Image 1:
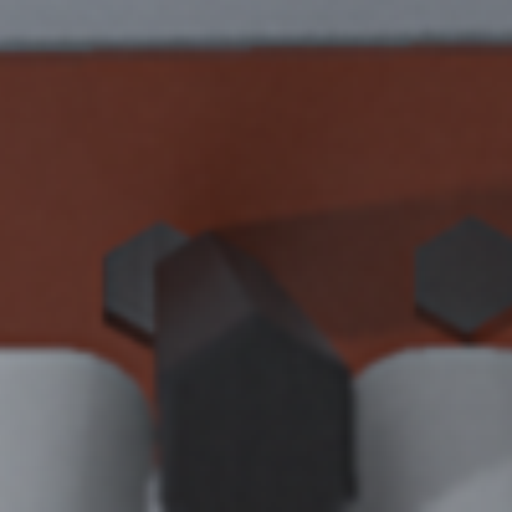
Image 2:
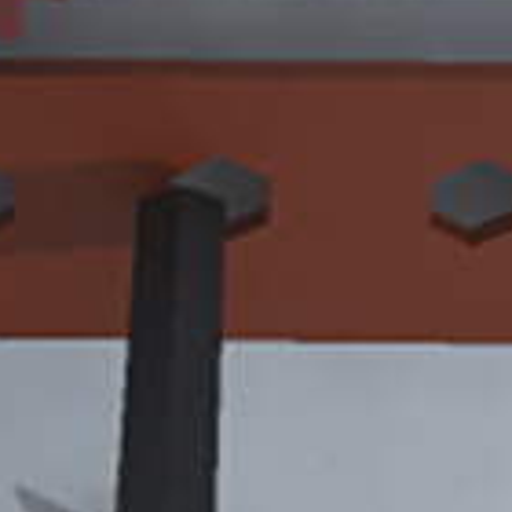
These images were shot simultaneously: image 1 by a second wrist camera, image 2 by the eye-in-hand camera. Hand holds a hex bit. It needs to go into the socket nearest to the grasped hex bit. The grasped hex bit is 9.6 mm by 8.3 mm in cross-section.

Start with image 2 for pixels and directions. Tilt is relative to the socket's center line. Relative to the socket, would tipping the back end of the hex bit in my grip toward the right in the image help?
Yes
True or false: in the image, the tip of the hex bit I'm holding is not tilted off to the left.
True
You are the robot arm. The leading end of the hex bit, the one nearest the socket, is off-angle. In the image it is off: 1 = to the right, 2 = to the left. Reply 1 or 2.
1
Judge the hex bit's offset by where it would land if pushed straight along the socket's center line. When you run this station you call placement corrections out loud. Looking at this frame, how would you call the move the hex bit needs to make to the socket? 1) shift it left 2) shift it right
2
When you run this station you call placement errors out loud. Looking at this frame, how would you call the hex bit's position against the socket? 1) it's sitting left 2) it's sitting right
1
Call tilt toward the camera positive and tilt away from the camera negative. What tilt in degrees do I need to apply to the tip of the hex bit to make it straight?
-18.6°
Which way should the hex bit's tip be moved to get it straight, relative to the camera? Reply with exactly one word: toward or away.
away
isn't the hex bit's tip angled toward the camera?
yes
